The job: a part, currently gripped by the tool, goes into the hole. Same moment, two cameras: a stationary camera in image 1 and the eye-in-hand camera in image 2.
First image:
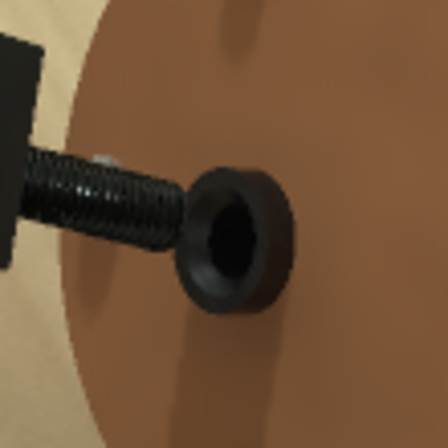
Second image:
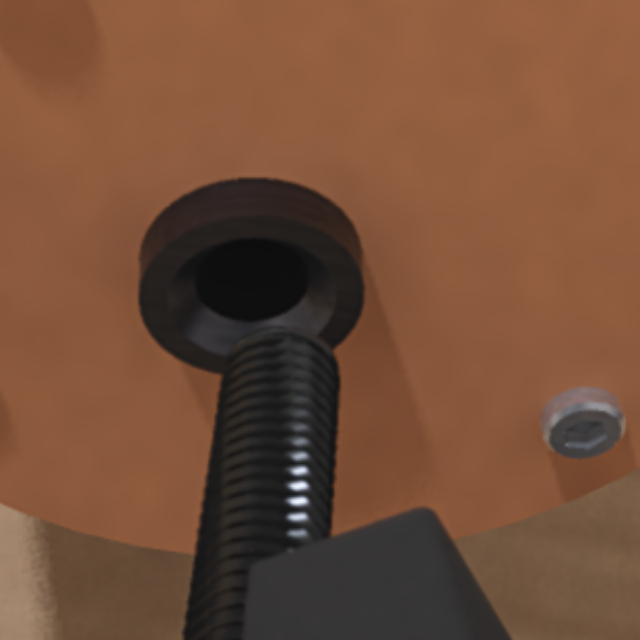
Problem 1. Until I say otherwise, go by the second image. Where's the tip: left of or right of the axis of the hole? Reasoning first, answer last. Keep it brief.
Tip at (282, 369), hole at (252, 299)
Gap along the axis ≈ 7.7 mm
Pushed straight in, it lands at (277, 264)
Its miss has a component of 26.4 px right
Scale that way ≈ 18.83 px/mm
Offset = 26.4 / 18.83 = 1.4 mm
Answer: Right

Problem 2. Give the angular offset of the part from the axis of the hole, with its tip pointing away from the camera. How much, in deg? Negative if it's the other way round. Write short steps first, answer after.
If it were straight, the part would be seen about 47° from end-on
It's seen about 39° from end-on
Its tail end leans 47 - 39 = 8° toward the camera, so its tip points away from the camera
Answer: 8

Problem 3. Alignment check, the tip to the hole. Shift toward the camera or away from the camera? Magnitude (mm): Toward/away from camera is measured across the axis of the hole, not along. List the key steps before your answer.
The second image: tip at (282, 369), hole at (252, 299)
The first image: tip at (167, 217), hole at (219, 241)
Let g be the gap along the axis, d the offset away from the second image's camera, and s the offset to the right in the second image
s ≈ 1.4 mm
In the second image it looks 3.6 mm out along the axis: 0.7 g + 0.71 d - 0.01 s = 3.6
In the first image it looks -1.7 mm across the axis (down is positive): 0.91 d + 0.42 s = -1.7
Solving: g = 7.7 mm, d = -2.5 mm
Answer: Away, 2.5 mm

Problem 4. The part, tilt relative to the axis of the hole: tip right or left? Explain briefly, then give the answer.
Tip at (282, 369)
10 mm back along its center line: (267, 510)
If it were straight, that would be at (289, 530)
The difference has a component of 21.1 px left
At about 22.16 px/mm, that's 21.1 / 22.16 = 1.0 mm
Its tail end leans asin(1.0 / 10) = 6° that way, so its tip points right
Answer: Right

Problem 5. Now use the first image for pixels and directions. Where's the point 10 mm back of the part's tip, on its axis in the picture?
(70, 193)

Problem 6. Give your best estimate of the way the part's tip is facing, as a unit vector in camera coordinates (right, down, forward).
[0.76, 0.14, 0.64]

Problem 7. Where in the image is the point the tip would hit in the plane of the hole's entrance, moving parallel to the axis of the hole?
(239, 221)

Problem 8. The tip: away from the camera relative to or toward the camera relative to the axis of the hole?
Toward
